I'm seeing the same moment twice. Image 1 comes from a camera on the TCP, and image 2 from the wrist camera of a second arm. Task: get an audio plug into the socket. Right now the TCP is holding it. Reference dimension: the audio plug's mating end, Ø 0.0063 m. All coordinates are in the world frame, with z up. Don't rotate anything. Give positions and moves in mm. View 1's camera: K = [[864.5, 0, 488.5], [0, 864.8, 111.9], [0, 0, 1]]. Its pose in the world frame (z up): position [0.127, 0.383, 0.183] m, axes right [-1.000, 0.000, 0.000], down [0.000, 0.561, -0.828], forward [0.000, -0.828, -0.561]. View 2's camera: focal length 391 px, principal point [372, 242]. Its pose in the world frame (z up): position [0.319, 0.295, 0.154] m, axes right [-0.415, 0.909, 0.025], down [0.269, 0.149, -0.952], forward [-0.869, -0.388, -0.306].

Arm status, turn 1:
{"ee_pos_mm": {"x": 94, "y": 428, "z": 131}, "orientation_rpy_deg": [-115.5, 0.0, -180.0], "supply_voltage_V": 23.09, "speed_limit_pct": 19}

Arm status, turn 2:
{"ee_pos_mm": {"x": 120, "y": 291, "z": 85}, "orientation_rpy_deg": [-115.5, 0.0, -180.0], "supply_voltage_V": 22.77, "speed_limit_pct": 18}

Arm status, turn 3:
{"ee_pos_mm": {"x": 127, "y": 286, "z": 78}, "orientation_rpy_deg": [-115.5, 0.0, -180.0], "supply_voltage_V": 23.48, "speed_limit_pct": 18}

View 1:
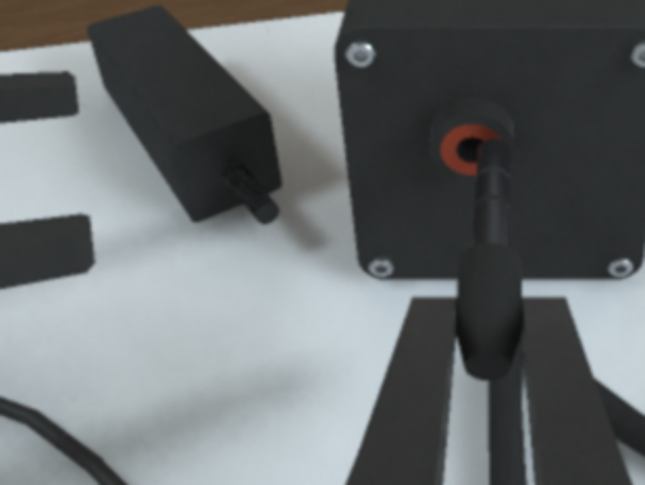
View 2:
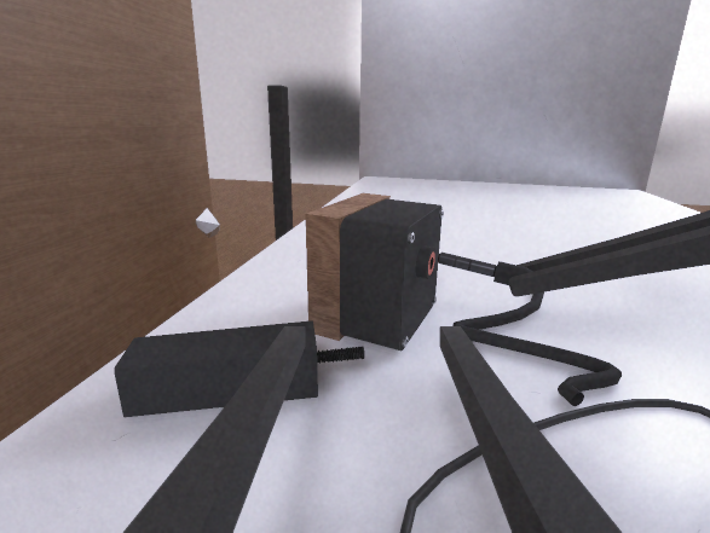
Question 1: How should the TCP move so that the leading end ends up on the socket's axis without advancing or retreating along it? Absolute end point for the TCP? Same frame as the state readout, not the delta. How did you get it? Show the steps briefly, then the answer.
Now at {"x": 127, "y": 286, "z": 78}
Move by {"x": 4, "y": 0, "z": -2}
x: 127 + 4 = 131
y: 286 + 0 = 286
z: 78 - 2 = 76
Answer: {"x": 131, "y": 286, "z": 76}
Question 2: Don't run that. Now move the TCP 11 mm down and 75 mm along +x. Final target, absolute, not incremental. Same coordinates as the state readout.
{"x": 202, "y": 286, "z": 67}
